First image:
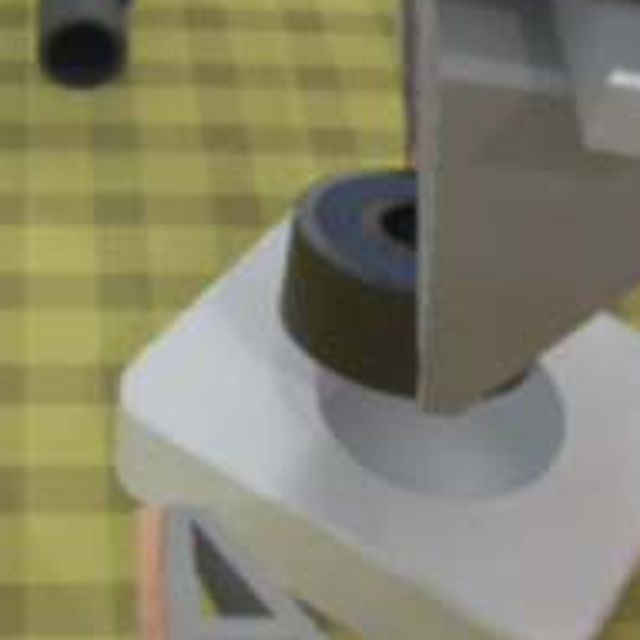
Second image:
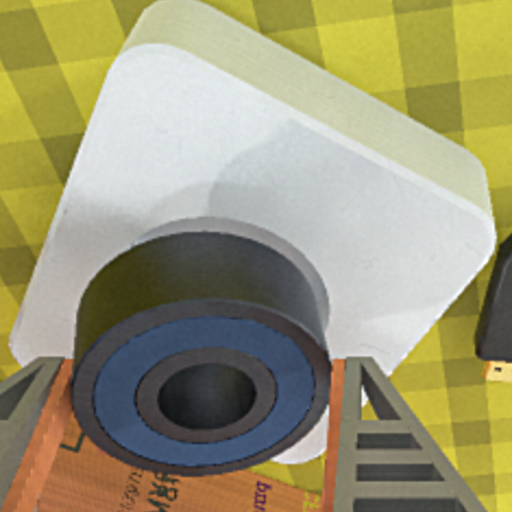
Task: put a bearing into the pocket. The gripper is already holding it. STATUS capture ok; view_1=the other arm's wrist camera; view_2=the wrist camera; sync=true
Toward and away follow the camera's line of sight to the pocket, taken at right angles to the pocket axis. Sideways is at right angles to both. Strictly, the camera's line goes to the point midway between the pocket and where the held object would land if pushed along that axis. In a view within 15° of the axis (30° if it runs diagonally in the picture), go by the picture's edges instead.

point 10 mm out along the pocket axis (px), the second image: (212, 351)
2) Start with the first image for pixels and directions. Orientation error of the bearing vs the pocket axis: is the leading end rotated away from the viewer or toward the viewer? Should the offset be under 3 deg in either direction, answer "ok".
toward
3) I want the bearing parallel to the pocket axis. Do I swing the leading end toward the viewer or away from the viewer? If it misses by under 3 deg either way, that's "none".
away
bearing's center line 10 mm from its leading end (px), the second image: (206, 380)
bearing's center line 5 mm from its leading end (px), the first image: (417, 289)
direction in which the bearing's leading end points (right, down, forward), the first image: [-0.07, 0.78, 0.62]
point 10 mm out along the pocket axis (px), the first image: (459, 344)
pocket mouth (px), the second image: (223, 305)
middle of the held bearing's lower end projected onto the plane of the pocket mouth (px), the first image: (391, 393)
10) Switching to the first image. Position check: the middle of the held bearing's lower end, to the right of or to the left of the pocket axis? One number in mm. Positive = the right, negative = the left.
-6.5
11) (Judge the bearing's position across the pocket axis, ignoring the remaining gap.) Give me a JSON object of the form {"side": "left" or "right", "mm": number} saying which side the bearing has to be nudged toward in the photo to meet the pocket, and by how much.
{"side": "right", "mm": 6.5}
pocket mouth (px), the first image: (442, 398)
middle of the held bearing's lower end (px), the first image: (409, 324)
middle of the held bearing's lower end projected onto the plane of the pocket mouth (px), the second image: (216, 271)
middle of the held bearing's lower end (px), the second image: (201, 328)
